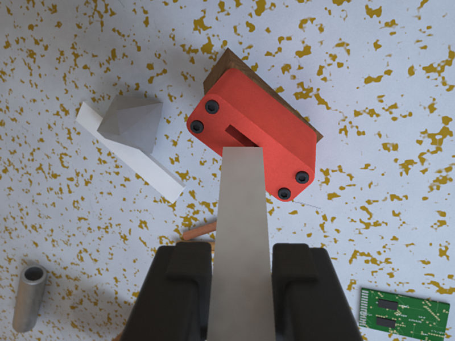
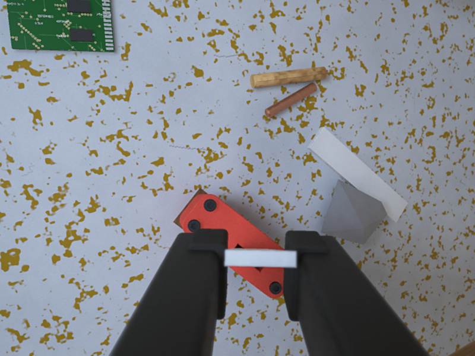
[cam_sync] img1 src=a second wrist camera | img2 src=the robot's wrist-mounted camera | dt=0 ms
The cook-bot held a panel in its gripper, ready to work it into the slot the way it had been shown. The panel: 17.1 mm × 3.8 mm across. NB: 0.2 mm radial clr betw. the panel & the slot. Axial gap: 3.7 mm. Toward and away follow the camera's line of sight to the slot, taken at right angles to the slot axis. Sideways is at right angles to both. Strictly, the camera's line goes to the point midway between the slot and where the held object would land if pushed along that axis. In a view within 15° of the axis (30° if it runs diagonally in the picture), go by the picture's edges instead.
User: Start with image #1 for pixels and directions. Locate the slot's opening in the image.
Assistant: x=242, y=139

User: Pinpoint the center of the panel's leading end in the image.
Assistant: x=242, y=150

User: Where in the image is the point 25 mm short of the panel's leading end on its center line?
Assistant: x=242, y=188

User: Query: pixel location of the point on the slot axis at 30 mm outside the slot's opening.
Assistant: x=227, y=174

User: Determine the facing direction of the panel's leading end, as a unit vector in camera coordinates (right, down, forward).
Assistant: [0.03, -0.62, 0.78]

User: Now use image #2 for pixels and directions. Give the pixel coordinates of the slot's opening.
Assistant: x=249, y=258

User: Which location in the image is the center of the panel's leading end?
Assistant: x=249, y=252

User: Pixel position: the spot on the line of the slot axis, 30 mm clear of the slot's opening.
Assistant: x=265, y=270

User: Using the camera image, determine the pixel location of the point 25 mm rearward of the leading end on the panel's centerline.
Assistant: x=251, y=253

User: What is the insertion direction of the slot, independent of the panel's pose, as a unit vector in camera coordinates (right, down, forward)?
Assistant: [-0.20, 0.04, 0.98]

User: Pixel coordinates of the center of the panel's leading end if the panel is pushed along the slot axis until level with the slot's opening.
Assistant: x=248, y=251

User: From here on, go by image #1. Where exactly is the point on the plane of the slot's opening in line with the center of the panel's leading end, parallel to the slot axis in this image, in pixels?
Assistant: x=244, y=146

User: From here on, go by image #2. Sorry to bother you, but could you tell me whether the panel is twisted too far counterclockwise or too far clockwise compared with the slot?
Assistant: Counterclockwise

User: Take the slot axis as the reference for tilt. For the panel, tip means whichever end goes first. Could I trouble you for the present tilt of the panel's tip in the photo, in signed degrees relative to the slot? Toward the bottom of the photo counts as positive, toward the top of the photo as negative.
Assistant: +8°

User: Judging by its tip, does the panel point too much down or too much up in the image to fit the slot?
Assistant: down

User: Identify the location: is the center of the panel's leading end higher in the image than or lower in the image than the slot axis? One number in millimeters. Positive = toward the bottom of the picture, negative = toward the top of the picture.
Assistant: -3.2

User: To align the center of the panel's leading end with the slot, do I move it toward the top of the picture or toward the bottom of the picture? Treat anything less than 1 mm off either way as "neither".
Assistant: Down

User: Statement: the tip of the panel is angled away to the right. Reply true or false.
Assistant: true

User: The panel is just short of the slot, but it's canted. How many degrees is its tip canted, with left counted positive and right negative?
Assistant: -11°

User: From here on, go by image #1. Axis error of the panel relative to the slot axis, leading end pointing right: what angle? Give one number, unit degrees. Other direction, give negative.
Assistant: -13

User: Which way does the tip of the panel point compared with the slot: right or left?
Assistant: Left

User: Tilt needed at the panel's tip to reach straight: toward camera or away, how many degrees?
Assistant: Away, 3°
